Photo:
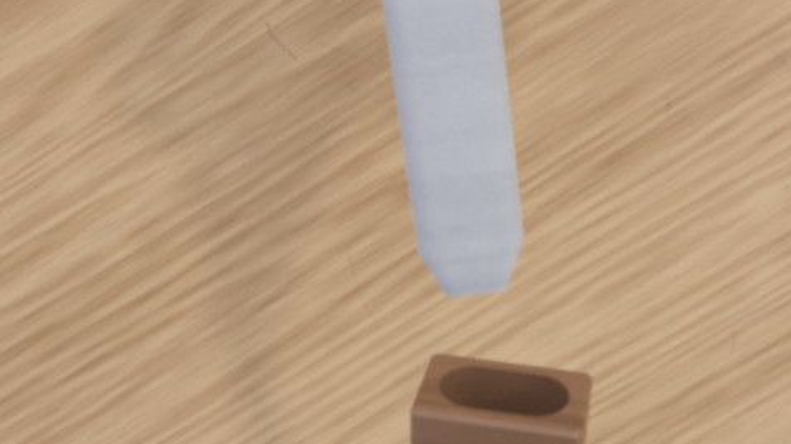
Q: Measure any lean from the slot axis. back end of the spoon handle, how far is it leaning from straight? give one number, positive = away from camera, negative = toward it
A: +11°
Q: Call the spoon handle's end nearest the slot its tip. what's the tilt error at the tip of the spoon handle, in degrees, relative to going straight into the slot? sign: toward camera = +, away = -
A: +11°
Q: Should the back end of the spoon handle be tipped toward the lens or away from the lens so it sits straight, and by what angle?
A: Toward the lens, 11°
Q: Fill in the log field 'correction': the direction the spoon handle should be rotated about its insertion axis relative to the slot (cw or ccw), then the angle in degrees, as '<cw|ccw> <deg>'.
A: cw 14
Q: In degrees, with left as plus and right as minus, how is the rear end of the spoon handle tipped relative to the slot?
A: +9°
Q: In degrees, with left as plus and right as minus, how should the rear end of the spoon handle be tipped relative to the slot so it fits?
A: -9°
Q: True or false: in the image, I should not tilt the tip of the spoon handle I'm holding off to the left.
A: False
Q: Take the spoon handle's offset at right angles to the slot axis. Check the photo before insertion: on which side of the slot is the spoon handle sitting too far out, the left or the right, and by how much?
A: The left, 2.8 mm
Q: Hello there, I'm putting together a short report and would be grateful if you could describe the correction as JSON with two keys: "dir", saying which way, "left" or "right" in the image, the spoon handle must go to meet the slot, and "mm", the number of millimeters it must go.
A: {"dir": "right", "mm": 2.8}
